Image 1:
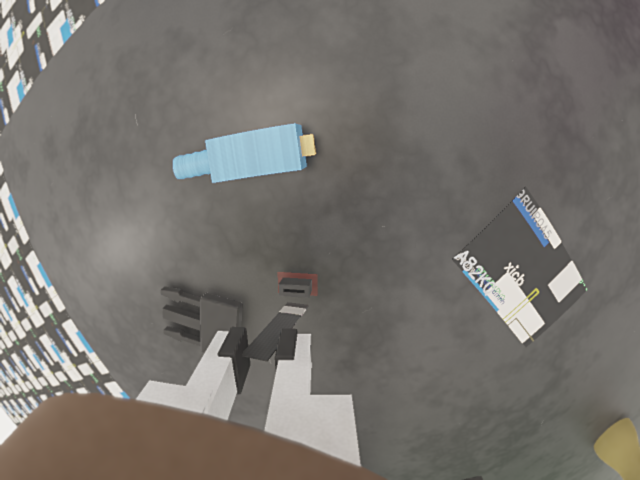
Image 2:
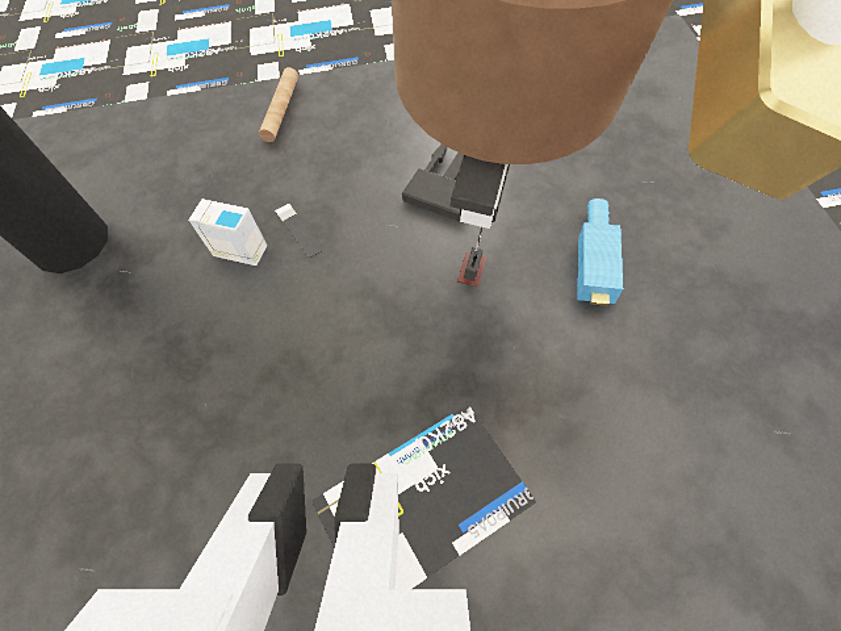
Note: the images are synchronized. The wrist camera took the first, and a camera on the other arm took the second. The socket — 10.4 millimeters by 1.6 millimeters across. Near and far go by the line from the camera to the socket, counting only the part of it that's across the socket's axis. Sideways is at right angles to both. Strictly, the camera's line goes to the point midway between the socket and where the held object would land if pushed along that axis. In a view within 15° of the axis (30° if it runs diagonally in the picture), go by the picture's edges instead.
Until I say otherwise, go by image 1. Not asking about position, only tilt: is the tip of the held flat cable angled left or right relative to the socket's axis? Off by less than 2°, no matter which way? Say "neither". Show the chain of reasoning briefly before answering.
Tip at (297, 304)
30 mm back along its center line: (271, 337)
If it were straight, that would be at (283, 338)
The difference has a component of 12.1 px left
At about 2.79 px/mm, that's 12.1 / 2.79 = 4.3 mm
Its back end leans asin(4.3 / 30) = 8° that way, so its tip points right
So: right
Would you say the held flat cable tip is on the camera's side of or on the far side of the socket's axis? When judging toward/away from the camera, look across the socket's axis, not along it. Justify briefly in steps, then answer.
Image 1: tip at (297, 304), socket at (293, 291)
Image 2: tip at (476, 249), socket at (474, 259)
Let g be the gap along the axis, d the offset away from image 1's camera, and s the offset to the right in image 1
s ≈ 4.3 mm
In image 1 it looks 4.5 mm out along the axis: 0.42 g + 0.91 d - 0.03 s = 4.5
In image 2 it looks 0.0 mm across the axis (right is positive): -0.9 d - 0.43 s = 0.0
Solving: g = 15.5 mm, d = -2.1 mm
So: camera's side
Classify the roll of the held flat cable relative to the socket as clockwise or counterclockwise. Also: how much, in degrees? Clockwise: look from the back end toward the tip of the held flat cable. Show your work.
Across its tip, its midline runs from (287, 303) to (308, 305)
Matched to the socket, that would run from (287, 302) to (308, 305)
So it's rolled about 1° counterclockwise
So: 1° counterclockwise
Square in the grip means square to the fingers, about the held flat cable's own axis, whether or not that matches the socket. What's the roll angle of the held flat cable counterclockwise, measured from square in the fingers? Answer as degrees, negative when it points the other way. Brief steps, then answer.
Across its tip, its midline runs from (287, 303) to (308, 305)
Square in the fingers, that would run from (287, 303) to (308, 305)
So it's rolled about 0°
So: 0
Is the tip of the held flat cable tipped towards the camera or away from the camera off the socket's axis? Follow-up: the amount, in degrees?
4° towards
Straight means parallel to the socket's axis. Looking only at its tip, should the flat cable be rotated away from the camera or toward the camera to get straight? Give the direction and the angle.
Away from the camera, 4°
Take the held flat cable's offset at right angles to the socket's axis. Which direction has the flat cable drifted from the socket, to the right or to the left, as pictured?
It has drifted to the right.
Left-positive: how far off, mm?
-4.3 mm
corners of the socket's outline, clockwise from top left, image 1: (283, 289), (304, 290), (304, 293), (283, 291)
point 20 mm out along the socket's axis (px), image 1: (285, 308)
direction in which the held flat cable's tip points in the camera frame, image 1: [0.26, -0.22, 0.94]
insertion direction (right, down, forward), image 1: [0.11, -0.23, 0.97]
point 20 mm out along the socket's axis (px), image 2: (479, 237)
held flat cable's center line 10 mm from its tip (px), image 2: (479, 236)
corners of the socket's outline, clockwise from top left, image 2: (475, 251), (478, 252), (473, 267), (470, 266)
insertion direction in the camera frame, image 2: [-0.04, 0.46, 0.88]
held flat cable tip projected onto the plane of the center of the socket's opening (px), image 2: (472, 266)
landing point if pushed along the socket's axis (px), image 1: (303, 291)
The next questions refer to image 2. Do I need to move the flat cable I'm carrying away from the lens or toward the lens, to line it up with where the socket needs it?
I need to move it away from the lens.
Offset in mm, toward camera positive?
4.7 mm
